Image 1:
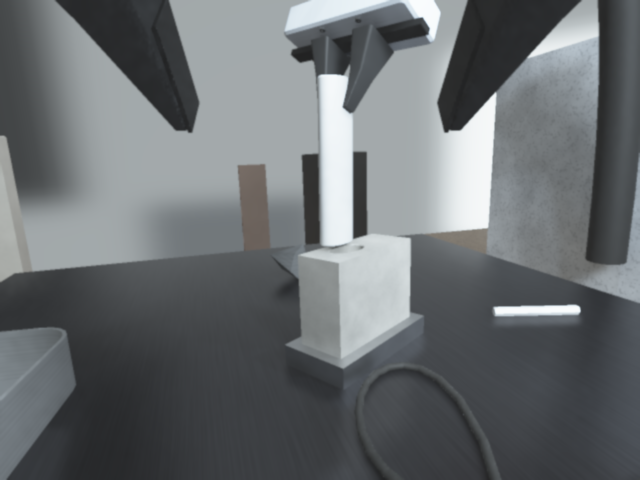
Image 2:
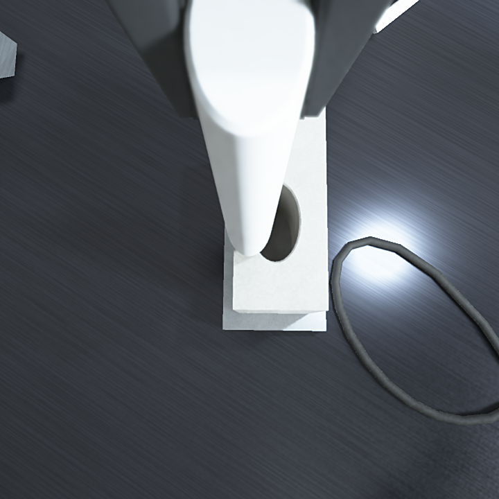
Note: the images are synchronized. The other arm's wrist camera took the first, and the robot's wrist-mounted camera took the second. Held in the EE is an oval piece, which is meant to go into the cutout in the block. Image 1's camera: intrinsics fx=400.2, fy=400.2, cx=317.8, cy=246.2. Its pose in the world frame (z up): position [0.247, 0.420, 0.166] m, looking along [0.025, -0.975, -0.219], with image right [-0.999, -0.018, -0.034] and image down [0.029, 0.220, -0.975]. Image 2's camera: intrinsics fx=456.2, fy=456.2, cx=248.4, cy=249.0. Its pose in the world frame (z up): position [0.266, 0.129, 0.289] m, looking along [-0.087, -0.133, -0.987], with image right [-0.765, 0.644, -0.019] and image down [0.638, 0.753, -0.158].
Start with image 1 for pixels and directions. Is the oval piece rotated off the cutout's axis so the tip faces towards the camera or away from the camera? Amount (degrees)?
Away, 1°
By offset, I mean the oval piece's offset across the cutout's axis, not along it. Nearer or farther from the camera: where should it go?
nearer
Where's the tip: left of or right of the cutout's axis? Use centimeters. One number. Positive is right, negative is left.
-0.83
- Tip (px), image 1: [336, 242]
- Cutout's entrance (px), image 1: [346, 248]
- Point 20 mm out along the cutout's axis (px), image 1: [346, 224]
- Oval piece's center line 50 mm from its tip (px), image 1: [336, 182]
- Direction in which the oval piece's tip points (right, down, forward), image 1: [0.02, 0.97, 0.23]
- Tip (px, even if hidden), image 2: [248, 216]
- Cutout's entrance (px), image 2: [275, 221]
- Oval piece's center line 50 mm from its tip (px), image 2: [248, 181]
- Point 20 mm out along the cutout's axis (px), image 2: [277, 210]
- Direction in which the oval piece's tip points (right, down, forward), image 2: [0.00, 0.16, 0.99]
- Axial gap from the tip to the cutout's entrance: 0.33 cm
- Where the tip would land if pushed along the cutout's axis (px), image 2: [249, 218]
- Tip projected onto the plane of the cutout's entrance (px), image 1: [336, 246]
